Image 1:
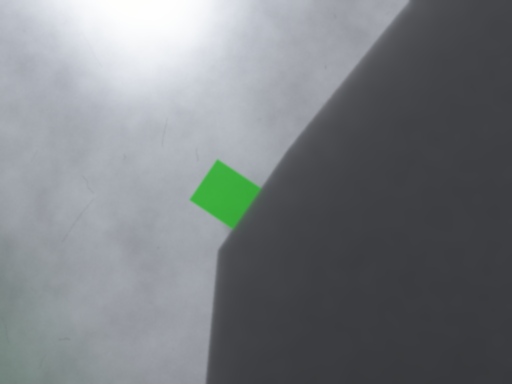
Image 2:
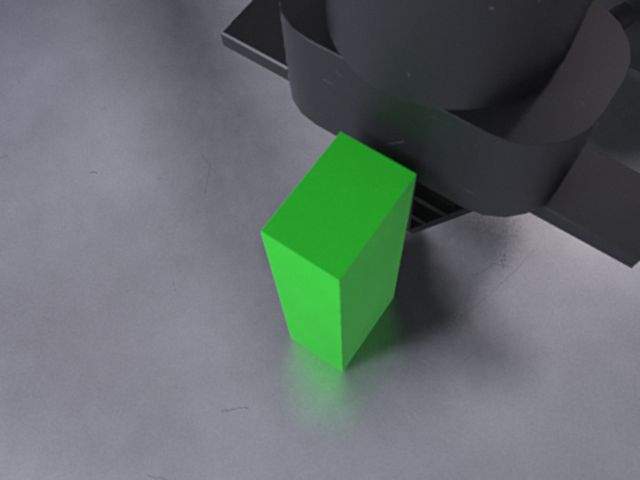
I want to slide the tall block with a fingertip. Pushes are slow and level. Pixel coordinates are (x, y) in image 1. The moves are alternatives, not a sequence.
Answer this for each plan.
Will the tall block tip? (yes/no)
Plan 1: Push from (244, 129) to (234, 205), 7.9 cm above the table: yes
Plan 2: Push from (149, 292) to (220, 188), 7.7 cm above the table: yes
